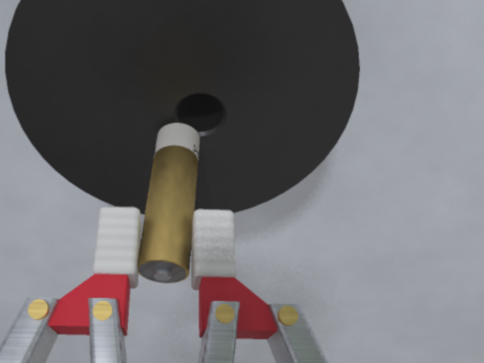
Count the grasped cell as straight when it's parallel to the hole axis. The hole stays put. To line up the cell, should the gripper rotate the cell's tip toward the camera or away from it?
Rotate the tip 6° away from the camera.
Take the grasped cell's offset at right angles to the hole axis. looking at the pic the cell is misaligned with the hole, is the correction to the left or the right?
to the right
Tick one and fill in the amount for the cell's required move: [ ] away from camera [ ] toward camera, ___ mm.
Toward camera, 8.8 mm
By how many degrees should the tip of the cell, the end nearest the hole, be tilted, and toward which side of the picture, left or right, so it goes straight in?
3° to the left
